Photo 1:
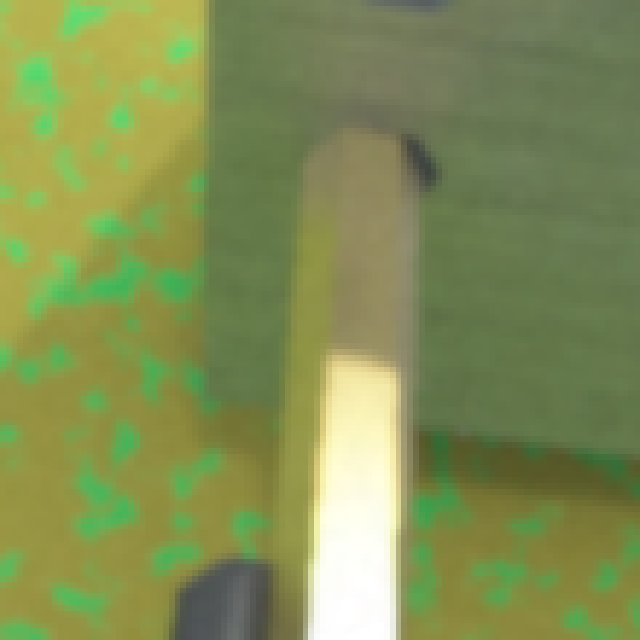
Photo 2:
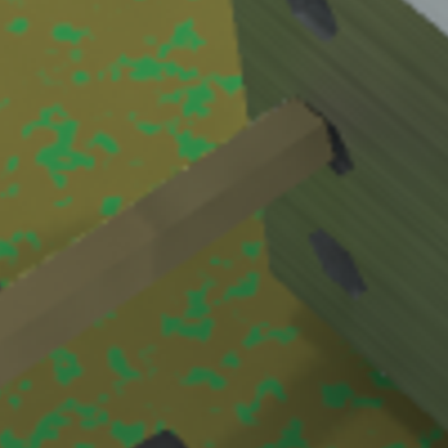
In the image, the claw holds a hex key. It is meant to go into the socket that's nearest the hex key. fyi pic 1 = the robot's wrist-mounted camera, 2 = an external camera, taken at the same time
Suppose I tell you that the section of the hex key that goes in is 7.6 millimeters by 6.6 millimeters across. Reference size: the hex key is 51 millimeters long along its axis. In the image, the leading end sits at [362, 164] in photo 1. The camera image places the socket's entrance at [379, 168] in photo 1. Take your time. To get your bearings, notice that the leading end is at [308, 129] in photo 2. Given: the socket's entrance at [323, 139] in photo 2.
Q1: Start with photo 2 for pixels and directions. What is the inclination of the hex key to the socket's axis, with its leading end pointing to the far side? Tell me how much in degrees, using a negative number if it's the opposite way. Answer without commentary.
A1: 10
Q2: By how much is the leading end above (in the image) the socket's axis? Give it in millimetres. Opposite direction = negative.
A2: 1.4
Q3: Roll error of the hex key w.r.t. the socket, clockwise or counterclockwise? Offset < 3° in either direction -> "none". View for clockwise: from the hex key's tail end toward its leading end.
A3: Clockwise
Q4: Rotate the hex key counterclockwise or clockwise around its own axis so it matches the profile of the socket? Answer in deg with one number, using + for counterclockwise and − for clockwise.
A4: 8
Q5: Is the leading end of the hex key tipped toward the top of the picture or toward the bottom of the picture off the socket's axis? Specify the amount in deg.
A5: Down, 1°
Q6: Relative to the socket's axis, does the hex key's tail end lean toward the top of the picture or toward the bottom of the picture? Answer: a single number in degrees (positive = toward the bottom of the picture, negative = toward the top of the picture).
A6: -1
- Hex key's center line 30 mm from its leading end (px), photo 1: [344, 540]
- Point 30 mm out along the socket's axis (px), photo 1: [320, 579]
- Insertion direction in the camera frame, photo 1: [0.05, -0.87, 0.48]
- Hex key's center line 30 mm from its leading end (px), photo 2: [54, 301]
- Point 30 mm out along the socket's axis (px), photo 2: [56, 330]
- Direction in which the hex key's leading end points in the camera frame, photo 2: [0.63, -0.48, 0.61]
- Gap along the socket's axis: 0.6 mm
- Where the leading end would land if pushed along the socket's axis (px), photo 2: [314, 125]
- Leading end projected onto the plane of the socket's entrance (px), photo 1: [363, 156]
